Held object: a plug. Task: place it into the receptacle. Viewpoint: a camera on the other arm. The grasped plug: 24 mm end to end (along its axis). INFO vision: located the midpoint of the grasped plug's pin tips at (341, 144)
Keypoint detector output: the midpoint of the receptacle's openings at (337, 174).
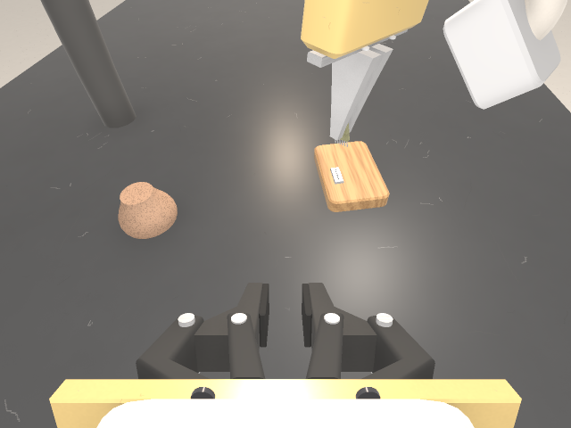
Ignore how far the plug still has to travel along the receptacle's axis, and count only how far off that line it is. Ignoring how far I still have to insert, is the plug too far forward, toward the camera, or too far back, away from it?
It's too far forward.
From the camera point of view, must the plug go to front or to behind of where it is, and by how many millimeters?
To behind, 3.5 mm
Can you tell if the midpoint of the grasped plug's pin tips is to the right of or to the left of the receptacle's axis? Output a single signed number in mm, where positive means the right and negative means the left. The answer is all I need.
1.1
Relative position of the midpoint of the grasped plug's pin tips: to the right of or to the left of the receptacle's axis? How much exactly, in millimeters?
right, 1.1 mm
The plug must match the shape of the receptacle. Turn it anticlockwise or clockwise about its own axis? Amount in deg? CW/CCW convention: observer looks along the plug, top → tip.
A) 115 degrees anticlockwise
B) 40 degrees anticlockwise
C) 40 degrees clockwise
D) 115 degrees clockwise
C
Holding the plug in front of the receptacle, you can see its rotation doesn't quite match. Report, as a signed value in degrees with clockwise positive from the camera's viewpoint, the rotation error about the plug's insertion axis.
-40 degrees
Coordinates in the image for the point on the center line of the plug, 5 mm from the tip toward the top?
(341, 140)
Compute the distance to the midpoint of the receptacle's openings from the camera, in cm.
31.8 cm
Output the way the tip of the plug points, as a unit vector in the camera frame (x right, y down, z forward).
[0.20, 0.63, 0.75]
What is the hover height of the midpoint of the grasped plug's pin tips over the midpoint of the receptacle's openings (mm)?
38.5 mm
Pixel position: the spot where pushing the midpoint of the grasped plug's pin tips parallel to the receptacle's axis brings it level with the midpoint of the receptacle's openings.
(337, 176)
